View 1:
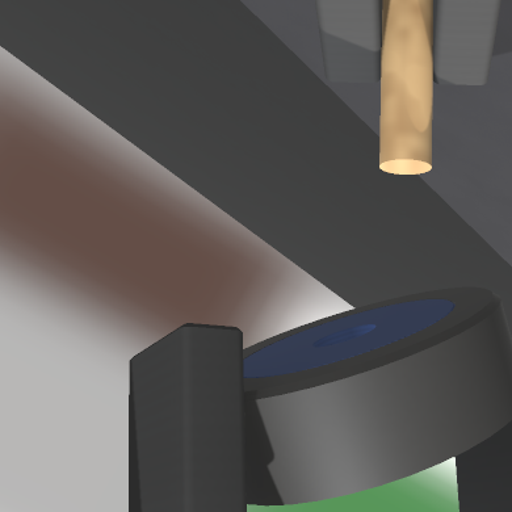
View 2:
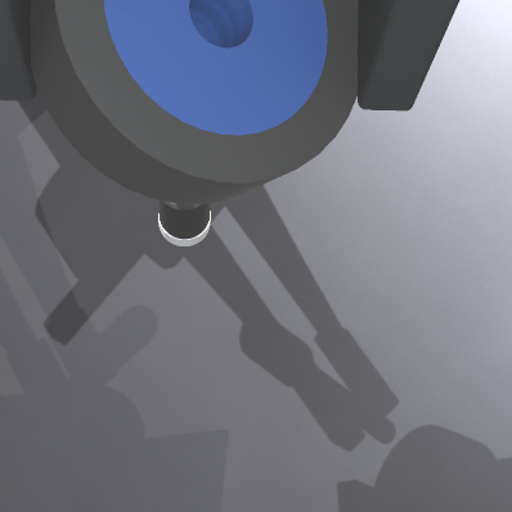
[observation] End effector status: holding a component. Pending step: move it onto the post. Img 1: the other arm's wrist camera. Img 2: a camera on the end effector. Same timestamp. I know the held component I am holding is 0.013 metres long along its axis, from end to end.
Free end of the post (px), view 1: (405, 167)
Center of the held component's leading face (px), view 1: (343, 335)
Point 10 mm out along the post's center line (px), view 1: (404, 254)
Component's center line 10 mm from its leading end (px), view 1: (368, 411)
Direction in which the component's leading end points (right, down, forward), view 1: [-0.28, -0.94, -0.19]
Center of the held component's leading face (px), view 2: (177, 53)
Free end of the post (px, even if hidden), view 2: (183, 35)
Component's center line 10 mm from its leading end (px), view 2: (211, 22)
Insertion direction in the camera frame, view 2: [0.00, 0.19, 0.98]
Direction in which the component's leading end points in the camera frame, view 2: [-0.41, 0.08, 0.91]
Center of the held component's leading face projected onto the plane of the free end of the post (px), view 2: (178, 113)
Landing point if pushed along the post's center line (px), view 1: (347, 190)
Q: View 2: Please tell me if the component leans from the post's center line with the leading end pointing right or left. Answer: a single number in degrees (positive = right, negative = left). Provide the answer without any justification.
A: -24
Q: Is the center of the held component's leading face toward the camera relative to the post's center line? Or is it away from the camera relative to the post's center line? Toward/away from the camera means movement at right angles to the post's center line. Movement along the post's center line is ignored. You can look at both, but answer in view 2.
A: Toward
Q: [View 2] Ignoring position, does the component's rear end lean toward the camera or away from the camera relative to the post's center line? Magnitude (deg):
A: Toward, 6 degrees
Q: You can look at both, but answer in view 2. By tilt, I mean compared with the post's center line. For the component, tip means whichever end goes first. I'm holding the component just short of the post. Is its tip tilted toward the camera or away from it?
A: Away from the camera.
